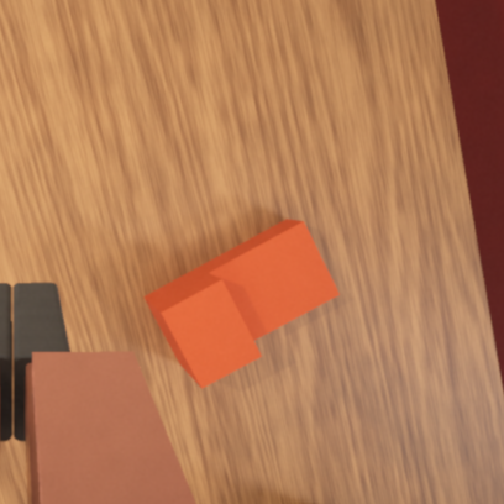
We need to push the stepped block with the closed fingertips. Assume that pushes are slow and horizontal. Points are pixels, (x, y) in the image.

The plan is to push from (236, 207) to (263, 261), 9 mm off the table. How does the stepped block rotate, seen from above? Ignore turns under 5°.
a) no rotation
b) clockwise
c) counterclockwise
b
